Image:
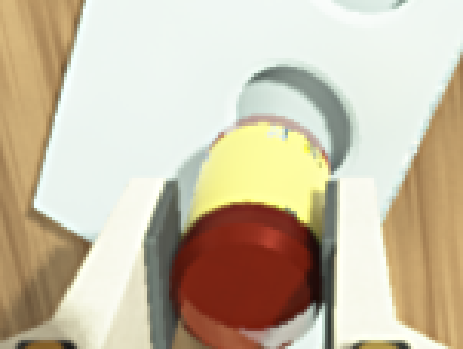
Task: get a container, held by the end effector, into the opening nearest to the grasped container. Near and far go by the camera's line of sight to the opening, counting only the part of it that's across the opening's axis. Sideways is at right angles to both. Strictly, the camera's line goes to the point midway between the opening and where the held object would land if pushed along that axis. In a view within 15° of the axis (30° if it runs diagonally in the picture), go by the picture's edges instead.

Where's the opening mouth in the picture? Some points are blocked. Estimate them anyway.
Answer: (290, 127)

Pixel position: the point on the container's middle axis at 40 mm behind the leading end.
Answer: (246, 289)

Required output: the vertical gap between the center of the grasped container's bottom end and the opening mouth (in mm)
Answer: 10.6 mm

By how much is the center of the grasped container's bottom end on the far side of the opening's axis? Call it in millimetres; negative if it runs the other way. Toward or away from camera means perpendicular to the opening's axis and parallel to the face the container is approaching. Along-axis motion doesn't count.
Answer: 2.5

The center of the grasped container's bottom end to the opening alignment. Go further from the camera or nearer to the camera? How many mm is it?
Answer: nearer, 2.5 mm

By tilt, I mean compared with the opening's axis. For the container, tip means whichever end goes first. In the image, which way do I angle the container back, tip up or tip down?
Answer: Tip down

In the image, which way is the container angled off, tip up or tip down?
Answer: Tip up

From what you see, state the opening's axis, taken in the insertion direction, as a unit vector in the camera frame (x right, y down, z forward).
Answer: [0.36, -0.32, 0.87]

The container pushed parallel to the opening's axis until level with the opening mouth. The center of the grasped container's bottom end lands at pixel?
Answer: (291, 143)

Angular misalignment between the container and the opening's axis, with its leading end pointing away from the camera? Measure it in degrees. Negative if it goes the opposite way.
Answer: 15

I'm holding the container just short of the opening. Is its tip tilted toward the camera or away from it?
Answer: Away from the camera.

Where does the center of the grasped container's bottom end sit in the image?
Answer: (267, 166)

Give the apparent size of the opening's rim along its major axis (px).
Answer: 127 px

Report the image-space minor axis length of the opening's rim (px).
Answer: 105 px
